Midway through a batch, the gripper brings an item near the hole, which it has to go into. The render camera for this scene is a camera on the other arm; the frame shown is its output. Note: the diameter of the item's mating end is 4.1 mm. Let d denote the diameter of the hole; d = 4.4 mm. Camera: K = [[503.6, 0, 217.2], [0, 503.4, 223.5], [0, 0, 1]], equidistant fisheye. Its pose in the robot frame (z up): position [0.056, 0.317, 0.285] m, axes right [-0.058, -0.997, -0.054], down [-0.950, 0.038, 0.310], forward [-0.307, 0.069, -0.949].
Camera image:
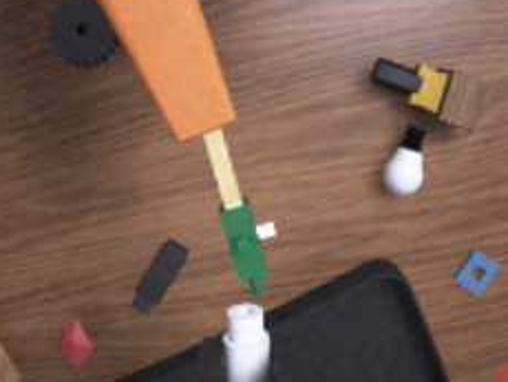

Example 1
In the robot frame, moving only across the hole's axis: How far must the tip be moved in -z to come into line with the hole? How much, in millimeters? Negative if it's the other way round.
-9.3
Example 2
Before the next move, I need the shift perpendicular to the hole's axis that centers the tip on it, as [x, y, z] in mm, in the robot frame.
[0.3, 4.2, 9.3]
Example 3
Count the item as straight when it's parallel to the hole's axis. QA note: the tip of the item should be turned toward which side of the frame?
Left
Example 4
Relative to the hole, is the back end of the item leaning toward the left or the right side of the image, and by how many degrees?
Toward the left side, 13.0 degrees
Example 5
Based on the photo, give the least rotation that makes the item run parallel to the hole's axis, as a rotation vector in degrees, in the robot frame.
[0, 0, -13]
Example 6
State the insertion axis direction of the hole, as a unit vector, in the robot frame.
[-1.00, 0.00, 0.04]
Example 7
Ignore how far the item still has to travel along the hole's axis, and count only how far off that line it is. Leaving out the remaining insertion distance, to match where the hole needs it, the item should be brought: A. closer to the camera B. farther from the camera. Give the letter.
A
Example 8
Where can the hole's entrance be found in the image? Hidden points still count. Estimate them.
(245, 311)
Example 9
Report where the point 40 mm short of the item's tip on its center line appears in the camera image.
(221, 160)
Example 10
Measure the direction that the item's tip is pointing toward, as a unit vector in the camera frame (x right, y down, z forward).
[0.28, 0.93, 0.25]
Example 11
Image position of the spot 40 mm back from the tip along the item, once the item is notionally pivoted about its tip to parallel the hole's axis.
(254, 155)
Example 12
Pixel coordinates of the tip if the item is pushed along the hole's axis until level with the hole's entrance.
(259, 297)
